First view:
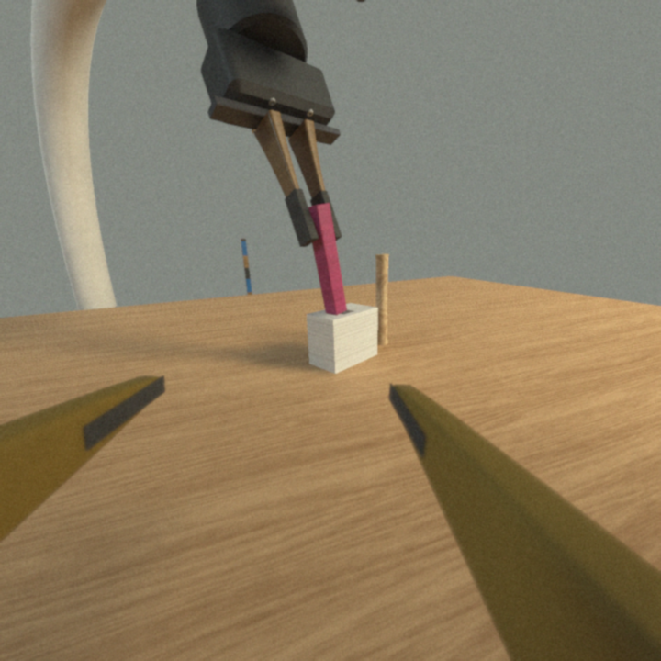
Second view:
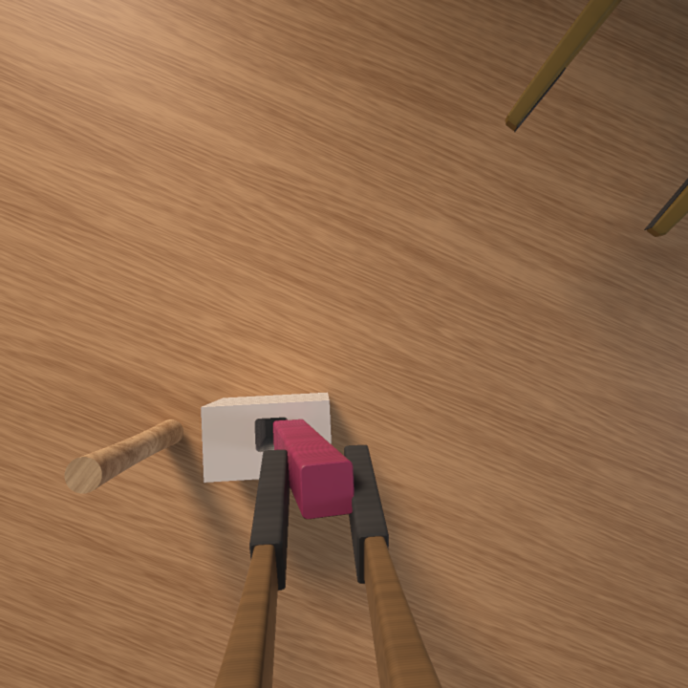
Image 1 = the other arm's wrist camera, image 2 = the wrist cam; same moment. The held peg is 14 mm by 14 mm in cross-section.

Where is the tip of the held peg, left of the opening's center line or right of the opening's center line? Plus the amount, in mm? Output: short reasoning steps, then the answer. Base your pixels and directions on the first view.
Tip at [336, 311], opening at [343, 311]
Gap along the axis ≈ 1.4 mm
Pushed straight in, it lands at [336, 313]
Its miss has a component of 7.0 px left
Scale that way ≈ 1.17 px/mm
Offset = 7.0 / 1.17 = 6.0 mm
Final answer: Left, 6.0 mm

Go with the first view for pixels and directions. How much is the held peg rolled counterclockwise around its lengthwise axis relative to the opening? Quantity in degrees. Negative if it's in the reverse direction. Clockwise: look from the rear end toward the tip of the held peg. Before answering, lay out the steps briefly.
Across its tip, its midline runs from [330, 314] to [341, 308]
Matched to the opening, that would run from [330, 314] to [341, 308]
So it's rolled about 0°
Final answer: 0

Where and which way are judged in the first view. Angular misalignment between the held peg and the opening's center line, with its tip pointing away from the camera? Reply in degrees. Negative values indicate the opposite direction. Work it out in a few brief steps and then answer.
If it were straight, the held peg would be seen about 77° from end-on
It's seen about 70° from end-on
Its rear end leans 77 - 70 = 7° towards the camera, so its tip points away from the camera
Final answer: 7

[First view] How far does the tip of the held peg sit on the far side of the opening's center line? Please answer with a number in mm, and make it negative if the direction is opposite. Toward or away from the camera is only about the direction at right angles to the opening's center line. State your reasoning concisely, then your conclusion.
Tip at [336, 311], opening at [343, 311]
Gap along the axis ≈ 1.4 mm
Pushed straight in, it lands at [336, 313]
Its miss has a component of 1.4 px towards the camera
Scale that way ≈ 0.27 px/mm
Offset = 1.4 / 0.27 = 5.2 mm
Final answer: -5.2
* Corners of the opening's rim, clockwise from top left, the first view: [331, 312], [343, 308], [355, 311], [343, 314]
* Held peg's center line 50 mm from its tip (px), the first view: [325, 252]
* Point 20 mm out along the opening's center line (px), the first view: [342, 288]
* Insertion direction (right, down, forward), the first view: [0.04, 0.96, 0.29]
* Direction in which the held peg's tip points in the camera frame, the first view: [0.18, 0.90, 0.40]
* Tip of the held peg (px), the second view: [289, 435]
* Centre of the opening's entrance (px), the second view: [271, 434]
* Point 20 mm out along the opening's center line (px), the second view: [266, 443]
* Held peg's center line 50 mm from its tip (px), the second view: [307, 460]
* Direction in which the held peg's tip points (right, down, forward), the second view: [-0.23, 0.03, 0.97]
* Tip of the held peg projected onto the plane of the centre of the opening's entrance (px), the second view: [289, 435]

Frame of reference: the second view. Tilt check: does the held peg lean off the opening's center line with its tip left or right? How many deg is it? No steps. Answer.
Left, 11°

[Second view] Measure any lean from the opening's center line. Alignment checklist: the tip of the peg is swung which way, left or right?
left
